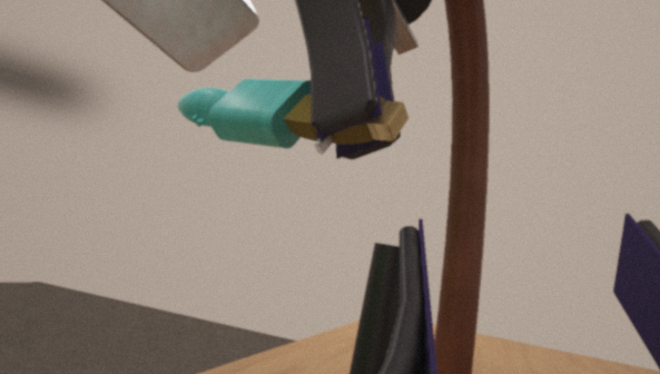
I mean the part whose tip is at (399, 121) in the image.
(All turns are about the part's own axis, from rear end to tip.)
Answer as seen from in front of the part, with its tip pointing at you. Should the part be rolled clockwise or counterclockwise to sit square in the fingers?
Counterclockwise
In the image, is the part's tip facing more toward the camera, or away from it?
Toward
